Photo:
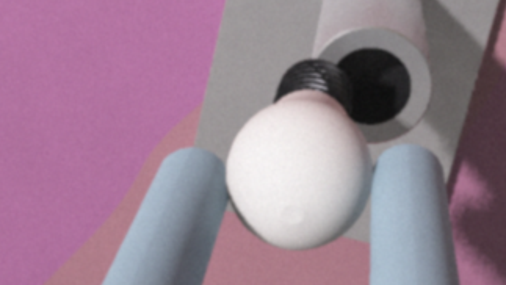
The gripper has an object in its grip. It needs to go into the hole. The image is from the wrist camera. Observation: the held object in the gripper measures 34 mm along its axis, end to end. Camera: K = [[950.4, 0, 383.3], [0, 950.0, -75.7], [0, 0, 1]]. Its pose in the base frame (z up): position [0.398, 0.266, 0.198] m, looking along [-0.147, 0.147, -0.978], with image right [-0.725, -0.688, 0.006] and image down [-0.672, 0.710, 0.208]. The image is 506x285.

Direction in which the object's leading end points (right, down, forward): [0.01, -0.27, 0.96]
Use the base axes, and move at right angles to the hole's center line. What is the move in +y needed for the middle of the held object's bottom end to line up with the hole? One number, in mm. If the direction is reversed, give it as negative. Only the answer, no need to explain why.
-5
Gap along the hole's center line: 4 mm
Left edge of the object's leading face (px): (279, 87)
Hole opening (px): (370, 86)
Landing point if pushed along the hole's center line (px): (316, 82)
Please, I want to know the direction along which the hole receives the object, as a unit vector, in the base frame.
[0.00, 0.00, -1.00]
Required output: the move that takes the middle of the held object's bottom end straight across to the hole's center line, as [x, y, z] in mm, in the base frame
[-6.8, -5.4, 0.0]
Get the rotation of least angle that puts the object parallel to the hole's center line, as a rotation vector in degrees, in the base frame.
[4, 2, 0]
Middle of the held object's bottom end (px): (315, 91)
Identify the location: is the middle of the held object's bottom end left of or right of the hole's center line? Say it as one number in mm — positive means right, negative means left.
-9
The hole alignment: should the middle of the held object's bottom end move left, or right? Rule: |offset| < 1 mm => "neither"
Right
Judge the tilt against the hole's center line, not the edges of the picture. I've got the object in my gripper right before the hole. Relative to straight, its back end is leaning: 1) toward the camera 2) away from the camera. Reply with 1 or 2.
2
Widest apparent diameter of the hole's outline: 82 px
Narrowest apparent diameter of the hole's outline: 77 px
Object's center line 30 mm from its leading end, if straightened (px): (300, 180)
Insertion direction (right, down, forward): [-0.01, -0.21, 0.98]
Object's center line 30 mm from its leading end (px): (295, 195)
